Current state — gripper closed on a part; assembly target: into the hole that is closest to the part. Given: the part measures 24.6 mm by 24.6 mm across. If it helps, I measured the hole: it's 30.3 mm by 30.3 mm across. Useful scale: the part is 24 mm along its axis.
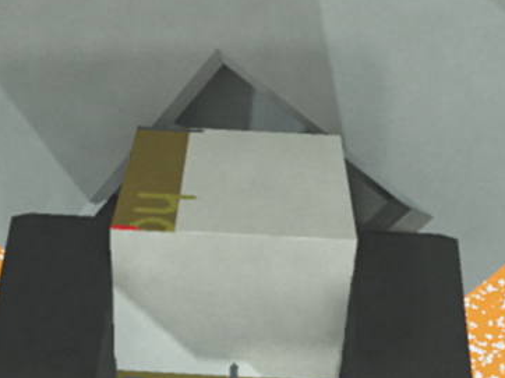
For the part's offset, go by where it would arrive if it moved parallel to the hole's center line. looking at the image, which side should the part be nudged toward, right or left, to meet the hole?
right
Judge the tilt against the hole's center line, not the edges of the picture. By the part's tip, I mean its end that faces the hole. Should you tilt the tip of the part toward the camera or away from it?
toward
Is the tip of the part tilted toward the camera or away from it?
away
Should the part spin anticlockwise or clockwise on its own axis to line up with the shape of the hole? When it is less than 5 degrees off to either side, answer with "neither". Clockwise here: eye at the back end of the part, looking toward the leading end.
Clockwise
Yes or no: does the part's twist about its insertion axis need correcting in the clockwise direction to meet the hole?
Yes
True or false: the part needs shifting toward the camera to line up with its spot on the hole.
False
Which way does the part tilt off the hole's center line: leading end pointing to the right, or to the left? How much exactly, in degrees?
Left, 8 degrees
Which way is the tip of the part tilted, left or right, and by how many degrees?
Left, 8 degrees
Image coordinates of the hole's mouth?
(243, 221)
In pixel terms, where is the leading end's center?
(234, 216)
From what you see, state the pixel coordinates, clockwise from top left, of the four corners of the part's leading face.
(137, 125), (340, 135), (322, 300), (138, 290)
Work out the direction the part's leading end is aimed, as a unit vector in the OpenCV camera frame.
[0.04, -0.48, 0.88]
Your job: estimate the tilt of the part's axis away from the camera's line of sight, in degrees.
31 degrees
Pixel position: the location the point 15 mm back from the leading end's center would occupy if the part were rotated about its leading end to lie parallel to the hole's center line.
(211, 286)
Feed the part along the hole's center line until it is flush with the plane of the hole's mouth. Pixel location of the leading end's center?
(237, 207)
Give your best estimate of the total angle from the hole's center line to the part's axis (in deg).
9 degrees
